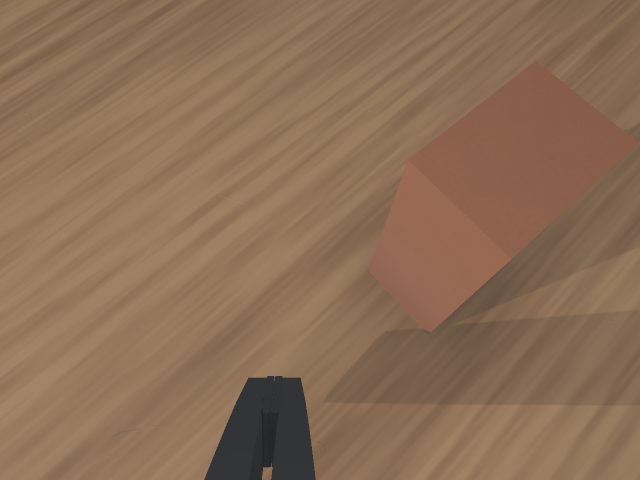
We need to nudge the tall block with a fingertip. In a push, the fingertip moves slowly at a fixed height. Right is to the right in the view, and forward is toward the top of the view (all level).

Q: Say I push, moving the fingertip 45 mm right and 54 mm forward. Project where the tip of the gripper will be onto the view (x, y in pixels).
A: (410, 239)

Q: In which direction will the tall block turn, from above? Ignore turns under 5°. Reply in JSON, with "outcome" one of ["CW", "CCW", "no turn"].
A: {"outcome": "CW"}

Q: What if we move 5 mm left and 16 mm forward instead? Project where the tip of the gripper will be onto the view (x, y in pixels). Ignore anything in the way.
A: (261, 347)

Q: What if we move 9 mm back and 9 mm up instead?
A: (272, 432)
